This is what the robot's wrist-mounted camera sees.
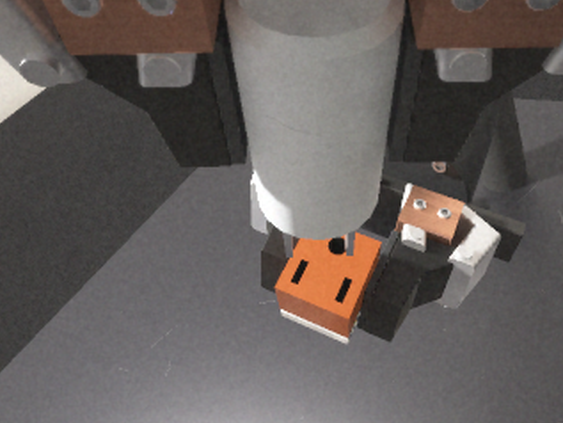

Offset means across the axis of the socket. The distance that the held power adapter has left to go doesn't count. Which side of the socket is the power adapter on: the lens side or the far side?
the lens side

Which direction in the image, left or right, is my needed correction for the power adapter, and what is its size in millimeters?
Right, 2.1 mm

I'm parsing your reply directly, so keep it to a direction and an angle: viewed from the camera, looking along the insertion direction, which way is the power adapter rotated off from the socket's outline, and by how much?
counterclockwise 26°

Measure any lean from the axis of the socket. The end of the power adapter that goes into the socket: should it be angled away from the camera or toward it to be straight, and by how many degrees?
Away from the camera, 3°
